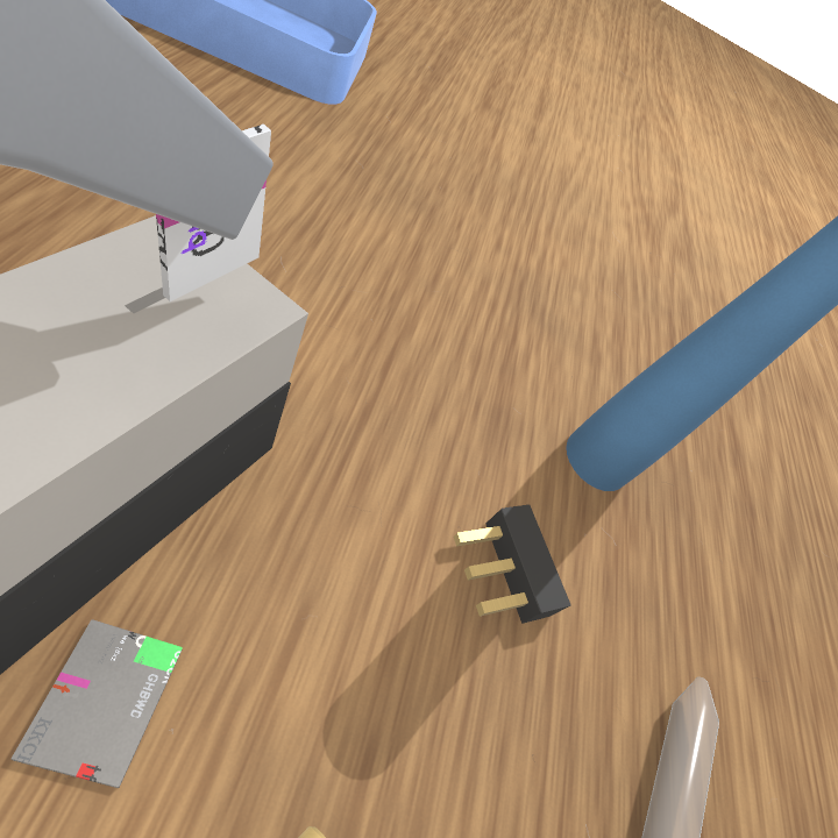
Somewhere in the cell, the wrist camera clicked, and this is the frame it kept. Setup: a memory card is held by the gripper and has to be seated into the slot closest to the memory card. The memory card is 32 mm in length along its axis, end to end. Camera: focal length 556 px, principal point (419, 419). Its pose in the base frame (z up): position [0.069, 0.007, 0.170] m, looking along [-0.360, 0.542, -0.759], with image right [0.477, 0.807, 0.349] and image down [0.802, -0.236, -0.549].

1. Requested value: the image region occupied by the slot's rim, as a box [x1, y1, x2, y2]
[124, 263, 220, 313]
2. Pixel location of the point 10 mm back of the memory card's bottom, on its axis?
(214, 241)
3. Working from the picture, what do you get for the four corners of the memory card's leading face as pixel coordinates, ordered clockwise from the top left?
(163, 296), (252, 252), (258, 258), (170, 302)
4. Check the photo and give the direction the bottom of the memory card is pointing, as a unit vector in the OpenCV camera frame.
[-0.30, 0.52, 0.80]
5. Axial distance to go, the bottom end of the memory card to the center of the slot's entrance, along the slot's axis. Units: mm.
9.9 mm
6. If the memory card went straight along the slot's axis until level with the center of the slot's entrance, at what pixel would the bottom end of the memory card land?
(210, 307)
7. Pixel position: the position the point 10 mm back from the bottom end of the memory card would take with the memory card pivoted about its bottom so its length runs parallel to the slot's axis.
(217, 240)
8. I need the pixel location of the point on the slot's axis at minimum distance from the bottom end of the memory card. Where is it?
(175, 254)
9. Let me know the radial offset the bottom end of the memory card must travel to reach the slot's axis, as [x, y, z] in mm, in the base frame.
[-7.6, -5.7, 0.0]
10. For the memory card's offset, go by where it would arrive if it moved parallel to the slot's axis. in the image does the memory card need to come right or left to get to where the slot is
left
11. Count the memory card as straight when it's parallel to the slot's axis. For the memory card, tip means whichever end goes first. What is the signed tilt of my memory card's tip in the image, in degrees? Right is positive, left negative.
3.2°
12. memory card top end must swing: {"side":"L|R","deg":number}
{"side":"R","deg":3.2}
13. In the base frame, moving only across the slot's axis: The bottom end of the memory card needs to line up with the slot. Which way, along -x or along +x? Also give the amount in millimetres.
-x, 7.6 mm
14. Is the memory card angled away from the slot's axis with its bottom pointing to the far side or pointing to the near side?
far side
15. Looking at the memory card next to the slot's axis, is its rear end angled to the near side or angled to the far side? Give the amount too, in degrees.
near side, 2.3°
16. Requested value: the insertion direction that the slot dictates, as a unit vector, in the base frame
[0.00, 0.00, -1.00]
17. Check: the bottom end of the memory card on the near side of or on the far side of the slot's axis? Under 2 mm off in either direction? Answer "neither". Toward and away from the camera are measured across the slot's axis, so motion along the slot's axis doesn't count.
near side
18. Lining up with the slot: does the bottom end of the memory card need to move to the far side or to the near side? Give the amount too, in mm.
far side, 5.1 mm
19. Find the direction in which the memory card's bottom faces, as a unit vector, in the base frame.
[-0.02, 0.07, -1.00]
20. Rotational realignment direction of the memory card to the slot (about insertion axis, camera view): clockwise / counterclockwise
counterclockwise
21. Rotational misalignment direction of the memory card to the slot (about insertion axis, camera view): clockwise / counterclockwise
clockwise
